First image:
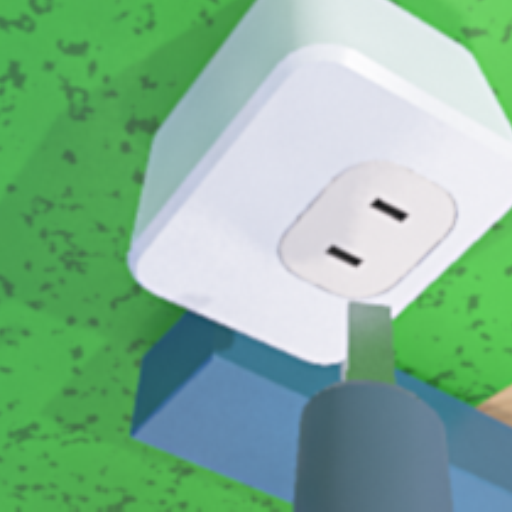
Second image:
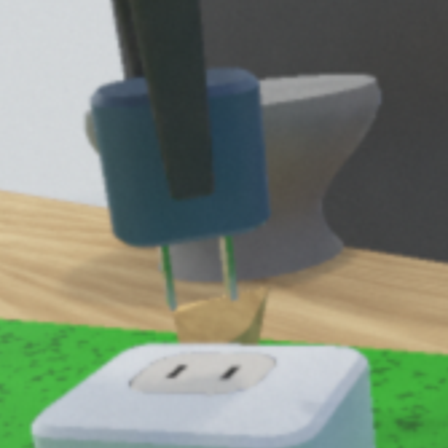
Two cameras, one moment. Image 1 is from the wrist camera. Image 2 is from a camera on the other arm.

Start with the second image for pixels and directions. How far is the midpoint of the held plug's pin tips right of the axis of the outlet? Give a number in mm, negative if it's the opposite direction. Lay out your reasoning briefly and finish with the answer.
Leading end at (201, 300), outlet at (203, 372)
Gap along the axis ≈ 16.5 mm
Pushed straight in, it lands at (213, 374)
Its miss has a component of 9.3 px right
Scale that way ≈ 4.66 px/mm
Offset = 9.3 / 4.66 = 2.0 mm
Final answer: 2.0

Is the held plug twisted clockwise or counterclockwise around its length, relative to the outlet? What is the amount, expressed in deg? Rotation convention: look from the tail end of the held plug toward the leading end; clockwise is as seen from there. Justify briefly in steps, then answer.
Across its leading end, its midline runs from (168, 306) to (235, 295)
Matched to the outlet, that would run from (170, 298) to (233, 303)
So it's rolled about 34° counterclockwise
Final answer: 34° counterclockwise

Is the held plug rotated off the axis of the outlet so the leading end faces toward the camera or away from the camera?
Away

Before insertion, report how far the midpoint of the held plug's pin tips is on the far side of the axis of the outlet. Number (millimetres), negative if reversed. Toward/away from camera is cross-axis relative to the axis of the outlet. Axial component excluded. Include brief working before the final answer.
The second image: leading end at (201, 300), outlet at (203, 372)
The first image: leading end at (366, 333), outlet at (366, 233)
Let g be the gap along the axis, d the offset away from the second image's camera, and s the offset to the right in the second image
s ≈ 2.0 mm
In the second image it looks 14.7 mm out along the axis: 0.94 g + 0.34 d = 14.7
In the first image it looks -2.9 mm across the axis (right is positive): 0.95 d - 0.32 s = -2.9
Solving: g = 16.5 mm, d = -2.4 mm
Final answer: -2.4

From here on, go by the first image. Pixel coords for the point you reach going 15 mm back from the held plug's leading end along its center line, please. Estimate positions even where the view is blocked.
(366, 447)

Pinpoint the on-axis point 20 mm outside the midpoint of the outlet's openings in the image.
(388, 349)

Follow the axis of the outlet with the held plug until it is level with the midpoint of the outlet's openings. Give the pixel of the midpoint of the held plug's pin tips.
(351, 241)
